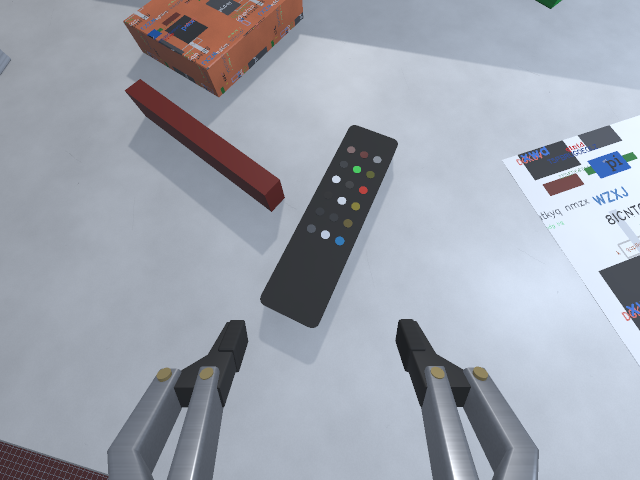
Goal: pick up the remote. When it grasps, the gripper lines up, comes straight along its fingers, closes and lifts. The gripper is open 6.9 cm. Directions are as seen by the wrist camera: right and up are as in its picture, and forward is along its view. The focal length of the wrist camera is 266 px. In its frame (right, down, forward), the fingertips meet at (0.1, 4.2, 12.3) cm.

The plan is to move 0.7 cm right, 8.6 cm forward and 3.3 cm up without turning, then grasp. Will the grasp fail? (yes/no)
yes

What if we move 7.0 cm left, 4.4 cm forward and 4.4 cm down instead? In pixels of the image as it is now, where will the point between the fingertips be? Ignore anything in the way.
(209, 376)

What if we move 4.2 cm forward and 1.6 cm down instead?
(321, 334)

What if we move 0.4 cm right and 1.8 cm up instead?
(330, 291)

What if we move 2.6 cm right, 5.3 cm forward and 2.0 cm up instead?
(360, 272)

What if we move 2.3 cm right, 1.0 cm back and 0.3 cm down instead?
(375, 344)

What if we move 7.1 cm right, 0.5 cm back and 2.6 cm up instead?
(481, 274)

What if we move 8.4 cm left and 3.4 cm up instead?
(140, 257)

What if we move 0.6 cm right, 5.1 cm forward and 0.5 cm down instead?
(329, 311)
